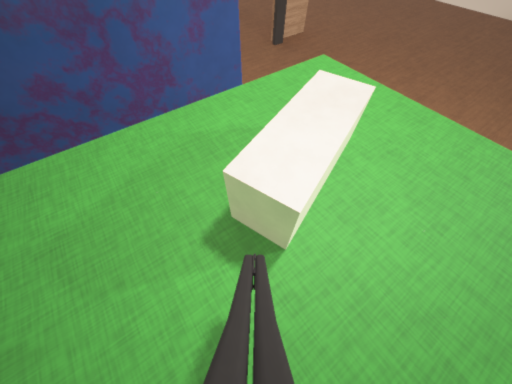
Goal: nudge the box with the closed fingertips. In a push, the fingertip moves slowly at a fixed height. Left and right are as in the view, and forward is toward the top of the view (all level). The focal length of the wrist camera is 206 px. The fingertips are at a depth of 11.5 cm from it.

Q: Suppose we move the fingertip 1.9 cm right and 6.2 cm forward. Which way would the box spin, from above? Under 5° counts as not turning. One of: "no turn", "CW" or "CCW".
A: no turn

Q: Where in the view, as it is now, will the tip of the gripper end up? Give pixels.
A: (281, 174)

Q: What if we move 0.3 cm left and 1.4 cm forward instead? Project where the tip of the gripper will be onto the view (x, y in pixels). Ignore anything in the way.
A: (248, 236)

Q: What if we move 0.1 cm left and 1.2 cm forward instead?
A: (253, 240)

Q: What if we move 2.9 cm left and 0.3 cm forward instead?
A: (204, 255)

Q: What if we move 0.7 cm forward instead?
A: (254, 248)

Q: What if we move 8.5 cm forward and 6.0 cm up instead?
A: (255, 73)

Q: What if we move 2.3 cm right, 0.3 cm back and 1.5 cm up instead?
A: (300, 258)
